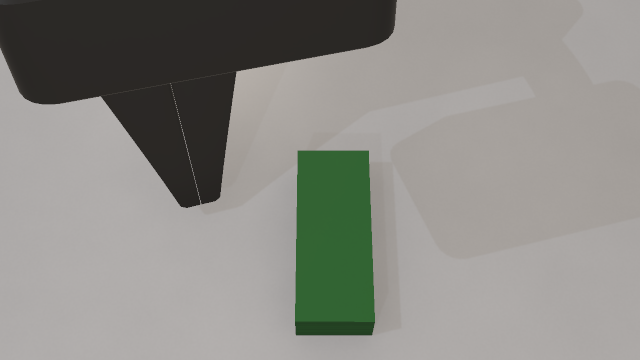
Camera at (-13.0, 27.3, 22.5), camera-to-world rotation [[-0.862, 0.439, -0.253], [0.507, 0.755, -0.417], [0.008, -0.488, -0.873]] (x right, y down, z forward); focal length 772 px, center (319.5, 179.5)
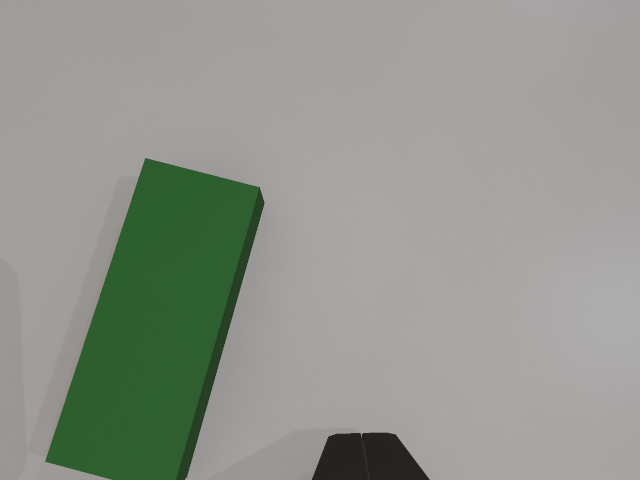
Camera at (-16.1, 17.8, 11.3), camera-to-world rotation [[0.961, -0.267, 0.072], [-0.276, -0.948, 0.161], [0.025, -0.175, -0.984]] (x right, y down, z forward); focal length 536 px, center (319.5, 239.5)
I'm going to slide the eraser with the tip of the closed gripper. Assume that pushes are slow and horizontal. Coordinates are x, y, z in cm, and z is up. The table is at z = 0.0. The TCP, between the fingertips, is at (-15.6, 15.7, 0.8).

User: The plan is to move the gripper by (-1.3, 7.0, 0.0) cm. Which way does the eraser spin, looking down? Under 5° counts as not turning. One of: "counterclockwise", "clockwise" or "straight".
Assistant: counterclockwise
